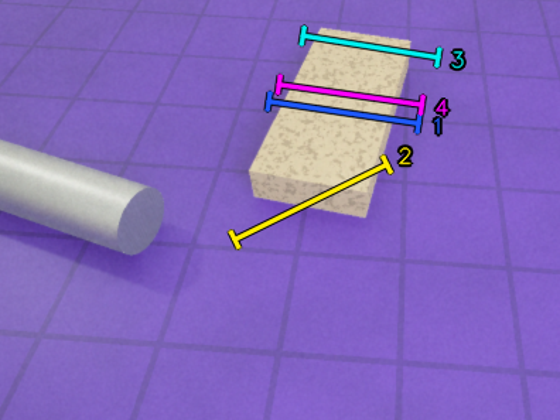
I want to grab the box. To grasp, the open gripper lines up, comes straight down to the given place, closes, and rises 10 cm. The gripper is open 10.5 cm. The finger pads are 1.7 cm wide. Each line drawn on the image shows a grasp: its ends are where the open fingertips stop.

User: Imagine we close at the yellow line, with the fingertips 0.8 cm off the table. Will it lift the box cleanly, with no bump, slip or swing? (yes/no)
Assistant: no
